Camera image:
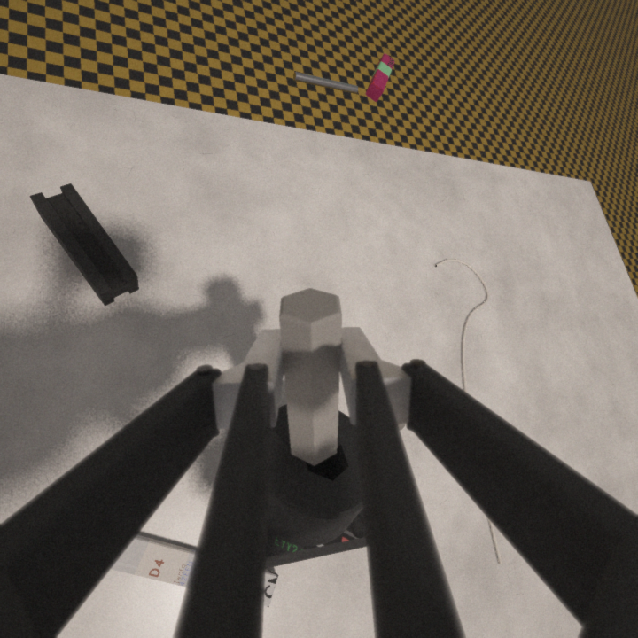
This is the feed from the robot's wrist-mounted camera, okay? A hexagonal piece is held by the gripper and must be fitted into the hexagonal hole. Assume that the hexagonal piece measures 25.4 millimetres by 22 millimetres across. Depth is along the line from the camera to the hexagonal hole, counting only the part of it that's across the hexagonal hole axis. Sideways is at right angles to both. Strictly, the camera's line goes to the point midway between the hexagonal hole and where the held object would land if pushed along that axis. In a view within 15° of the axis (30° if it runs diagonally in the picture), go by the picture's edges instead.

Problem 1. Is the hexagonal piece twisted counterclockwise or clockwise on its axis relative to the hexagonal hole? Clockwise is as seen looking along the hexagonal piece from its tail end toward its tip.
Clockwise

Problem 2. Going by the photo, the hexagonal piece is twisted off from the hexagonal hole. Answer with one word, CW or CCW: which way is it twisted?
CW

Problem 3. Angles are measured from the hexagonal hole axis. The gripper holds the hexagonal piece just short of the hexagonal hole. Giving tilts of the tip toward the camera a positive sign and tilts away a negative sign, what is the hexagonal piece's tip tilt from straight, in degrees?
-8°

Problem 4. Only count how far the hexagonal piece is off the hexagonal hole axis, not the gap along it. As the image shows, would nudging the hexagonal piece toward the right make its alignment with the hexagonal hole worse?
No

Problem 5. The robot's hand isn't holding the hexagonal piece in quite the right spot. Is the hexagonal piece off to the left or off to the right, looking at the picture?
It's off to the left.

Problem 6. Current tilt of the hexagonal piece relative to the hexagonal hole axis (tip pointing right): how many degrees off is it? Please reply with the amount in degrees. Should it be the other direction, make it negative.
16

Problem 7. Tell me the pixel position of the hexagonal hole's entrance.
(325, 456)

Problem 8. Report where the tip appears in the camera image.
(313, 443)

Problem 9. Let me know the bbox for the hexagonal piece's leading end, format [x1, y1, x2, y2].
[294, 425, 333, 463]

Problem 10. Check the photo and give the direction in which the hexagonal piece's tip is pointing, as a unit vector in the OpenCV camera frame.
[0.01, 0.81, 0.59]

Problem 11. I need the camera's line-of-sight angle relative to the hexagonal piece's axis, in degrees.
34

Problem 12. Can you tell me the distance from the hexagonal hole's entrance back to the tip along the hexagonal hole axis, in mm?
8.0

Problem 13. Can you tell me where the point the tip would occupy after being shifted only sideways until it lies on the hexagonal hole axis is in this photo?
(330, 447)

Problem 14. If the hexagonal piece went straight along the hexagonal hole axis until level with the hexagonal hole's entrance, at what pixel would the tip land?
(309, 452)

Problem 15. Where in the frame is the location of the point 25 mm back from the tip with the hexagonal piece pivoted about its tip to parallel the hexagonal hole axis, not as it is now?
(329, 412)

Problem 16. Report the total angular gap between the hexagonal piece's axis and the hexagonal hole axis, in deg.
18
